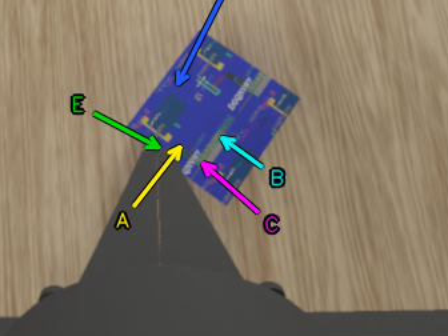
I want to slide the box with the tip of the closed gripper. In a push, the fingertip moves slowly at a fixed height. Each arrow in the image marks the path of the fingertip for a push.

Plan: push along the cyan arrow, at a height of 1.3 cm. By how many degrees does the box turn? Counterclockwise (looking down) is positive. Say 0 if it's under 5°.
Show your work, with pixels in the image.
The push goes from (261, 166) to (222, 138).
In the image, it goes mostly left.
The center of mass is at (204, 119). Projected to the push's height, it's at (200, 122).
The push's line passes through the center of mass.
Pushing left, through the center of mass, slides it with almost no turn.
Answer: 0
